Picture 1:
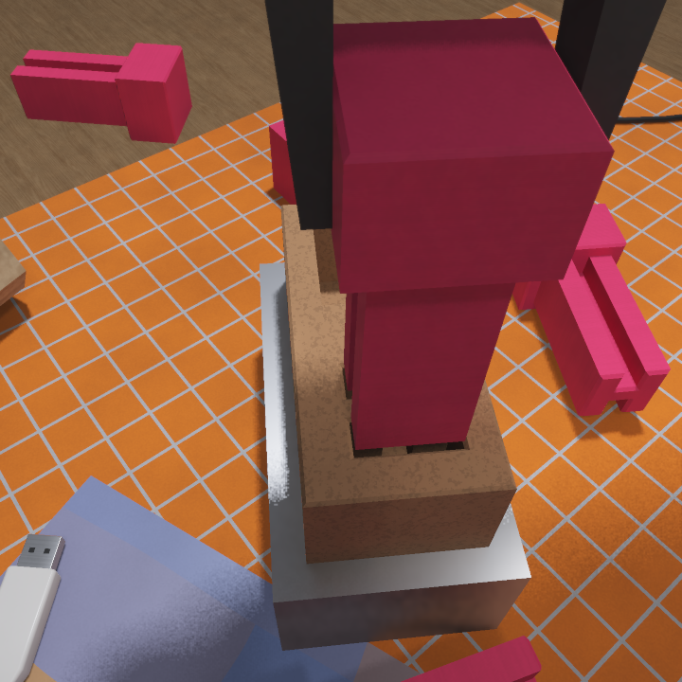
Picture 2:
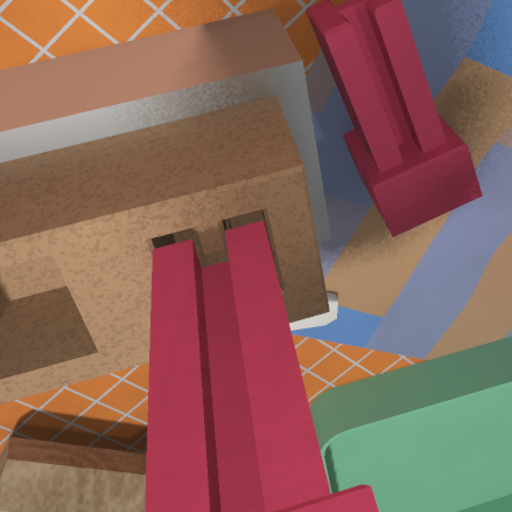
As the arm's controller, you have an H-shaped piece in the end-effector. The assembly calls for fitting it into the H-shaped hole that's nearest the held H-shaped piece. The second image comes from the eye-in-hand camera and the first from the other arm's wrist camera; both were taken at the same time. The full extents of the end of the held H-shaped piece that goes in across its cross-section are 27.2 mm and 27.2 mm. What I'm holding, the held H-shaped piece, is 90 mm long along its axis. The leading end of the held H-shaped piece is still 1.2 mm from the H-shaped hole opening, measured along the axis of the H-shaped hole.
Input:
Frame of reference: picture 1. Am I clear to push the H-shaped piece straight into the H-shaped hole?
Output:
Yes. It's lined up and straight, so push it straight in.
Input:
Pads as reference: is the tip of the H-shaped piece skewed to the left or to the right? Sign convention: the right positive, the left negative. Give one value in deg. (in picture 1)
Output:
1
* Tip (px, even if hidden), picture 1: [401, 402]
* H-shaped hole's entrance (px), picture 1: [401, 404]
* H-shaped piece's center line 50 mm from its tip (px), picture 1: [423, 263]
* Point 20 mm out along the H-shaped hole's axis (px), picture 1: [408, 357]
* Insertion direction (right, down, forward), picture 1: [-0.01, 0.62, 0.78]
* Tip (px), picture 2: [220, 271]
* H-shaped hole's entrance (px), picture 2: [219, 268]
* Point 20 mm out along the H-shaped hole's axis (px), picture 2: [227, 335]
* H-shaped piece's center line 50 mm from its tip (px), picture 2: [247, 494]
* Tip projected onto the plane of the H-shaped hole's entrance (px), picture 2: [219, 268]
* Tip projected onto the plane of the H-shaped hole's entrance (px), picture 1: [400, 404]
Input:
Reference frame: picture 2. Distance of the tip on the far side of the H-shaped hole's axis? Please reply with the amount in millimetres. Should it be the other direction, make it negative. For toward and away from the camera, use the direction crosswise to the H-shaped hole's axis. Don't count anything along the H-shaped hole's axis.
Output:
0
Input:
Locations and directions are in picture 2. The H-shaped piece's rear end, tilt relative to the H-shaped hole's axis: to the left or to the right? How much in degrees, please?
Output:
0 degrees
